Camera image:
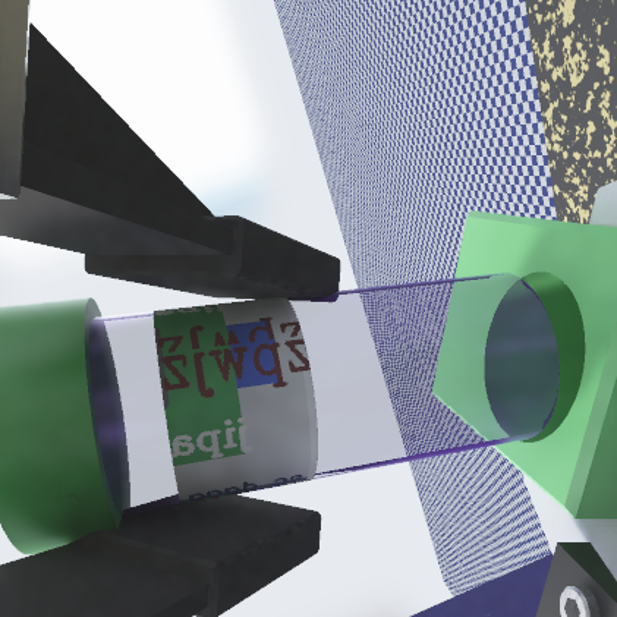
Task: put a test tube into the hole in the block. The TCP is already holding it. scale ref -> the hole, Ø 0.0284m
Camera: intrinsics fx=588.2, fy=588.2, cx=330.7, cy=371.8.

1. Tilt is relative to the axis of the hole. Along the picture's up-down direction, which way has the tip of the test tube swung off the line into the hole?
Upward
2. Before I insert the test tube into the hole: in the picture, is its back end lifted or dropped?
Dropped
